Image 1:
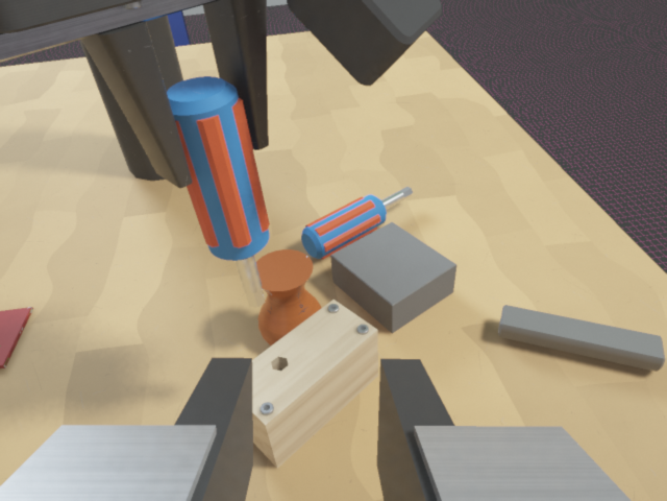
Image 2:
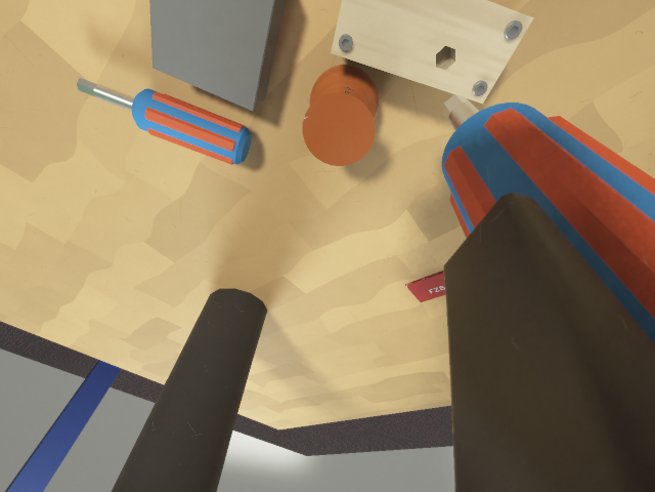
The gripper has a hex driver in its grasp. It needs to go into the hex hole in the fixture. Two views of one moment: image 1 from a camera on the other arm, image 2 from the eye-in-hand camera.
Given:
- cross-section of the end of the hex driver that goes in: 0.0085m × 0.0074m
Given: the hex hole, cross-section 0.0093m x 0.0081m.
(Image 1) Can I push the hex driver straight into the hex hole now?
Not yet. Shift the hex driver 4.0 mm right and 7.5 mm closer to the camera. Then push it straight in.
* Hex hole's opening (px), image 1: (279, 363)
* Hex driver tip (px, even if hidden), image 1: (256, 301)
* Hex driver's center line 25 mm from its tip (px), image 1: (245, 262)
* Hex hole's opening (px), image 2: (445, 58)
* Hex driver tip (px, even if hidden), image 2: (454, 106)
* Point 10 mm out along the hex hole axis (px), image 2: (450, 63)
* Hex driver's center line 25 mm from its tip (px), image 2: (476, 134)
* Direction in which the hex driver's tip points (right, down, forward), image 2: [0.05, -0.68, 0.73]
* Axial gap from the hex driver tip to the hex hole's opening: 38.1 mm
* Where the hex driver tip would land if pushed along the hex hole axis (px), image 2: (435, 79)
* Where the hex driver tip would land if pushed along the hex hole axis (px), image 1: (269, 354)
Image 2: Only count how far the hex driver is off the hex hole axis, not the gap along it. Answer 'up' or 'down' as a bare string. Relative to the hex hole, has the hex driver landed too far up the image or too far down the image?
down
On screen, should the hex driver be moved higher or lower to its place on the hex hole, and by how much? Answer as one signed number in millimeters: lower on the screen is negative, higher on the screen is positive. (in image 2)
+8.2 mm
